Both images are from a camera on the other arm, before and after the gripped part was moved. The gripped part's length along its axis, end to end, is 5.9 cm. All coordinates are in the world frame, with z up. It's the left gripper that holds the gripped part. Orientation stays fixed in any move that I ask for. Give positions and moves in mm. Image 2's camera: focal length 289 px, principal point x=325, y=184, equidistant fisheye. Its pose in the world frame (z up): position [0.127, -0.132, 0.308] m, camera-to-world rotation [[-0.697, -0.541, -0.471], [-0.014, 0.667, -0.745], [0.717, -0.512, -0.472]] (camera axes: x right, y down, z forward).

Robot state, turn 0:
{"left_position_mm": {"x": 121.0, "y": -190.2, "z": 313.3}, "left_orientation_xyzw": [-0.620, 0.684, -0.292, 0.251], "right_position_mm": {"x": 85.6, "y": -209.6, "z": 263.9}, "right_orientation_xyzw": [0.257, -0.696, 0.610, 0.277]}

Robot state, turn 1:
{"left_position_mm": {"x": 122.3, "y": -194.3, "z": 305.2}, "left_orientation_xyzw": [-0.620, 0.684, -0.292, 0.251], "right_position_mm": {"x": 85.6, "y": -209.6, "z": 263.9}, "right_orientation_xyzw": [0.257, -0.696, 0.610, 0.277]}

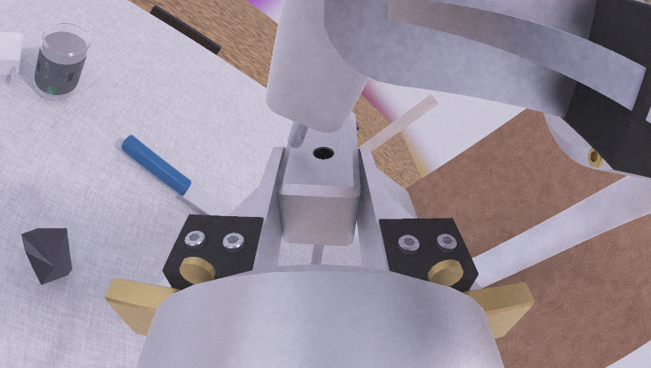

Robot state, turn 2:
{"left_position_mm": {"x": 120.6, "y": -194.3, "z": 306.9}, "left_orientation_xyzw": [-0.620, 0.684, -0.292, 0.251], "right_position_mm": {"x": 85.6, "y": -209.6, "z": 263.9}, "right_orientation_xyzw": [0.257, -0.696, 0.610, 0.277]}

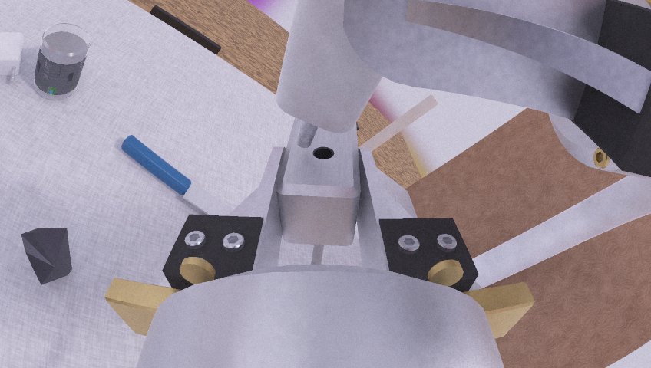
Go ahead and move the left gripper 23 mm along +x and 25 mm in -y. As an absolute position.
{"x": 143.6, "y": -219.3, "z": 306.9}
